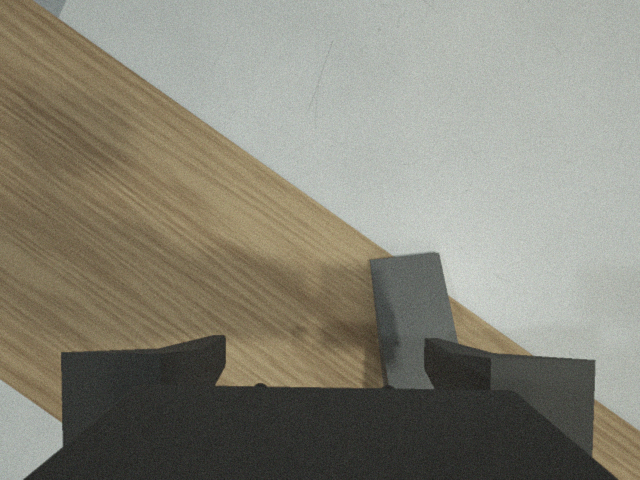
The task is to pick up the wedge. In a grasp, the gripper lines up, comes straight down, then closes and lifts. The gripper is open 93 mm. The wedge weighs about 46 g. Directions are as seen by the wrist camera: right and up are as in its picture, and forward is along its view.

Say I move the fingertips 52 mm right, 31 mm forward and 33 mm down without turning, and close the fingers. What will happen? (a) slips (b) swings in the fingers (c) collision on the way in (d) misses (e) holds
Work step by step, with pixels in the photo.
Open fingertips: (332, 388) and (496, 391)
Their height above the table: 10 mm
Way in: clear.
The fingers overlap it by 18 mm from their tips.
Width at the pads: 41 mm
Once gripped, the pads press on it head-on.
Weight: about 46 g
Center of mass: (417, 347), 26 mm horizontally from the middle of where it's gripped
The pads can hold that.
Answer: e

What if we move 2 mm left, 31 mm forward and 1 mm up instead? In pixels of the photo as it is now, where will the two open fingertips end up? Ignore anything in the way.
(237, 329) and (401, 331)

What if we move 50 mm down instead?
(225, 456) and (424, 460)

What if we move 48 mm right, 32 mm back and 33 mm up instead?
(328, 292) and (583, 295)

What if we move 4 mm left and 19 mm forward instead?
(229, 337) and (405, 340)

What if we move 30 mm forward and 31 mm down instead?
(241, 387) and (406, 390)

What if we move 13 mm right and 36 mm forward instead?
(266, 328) and (426, 330)
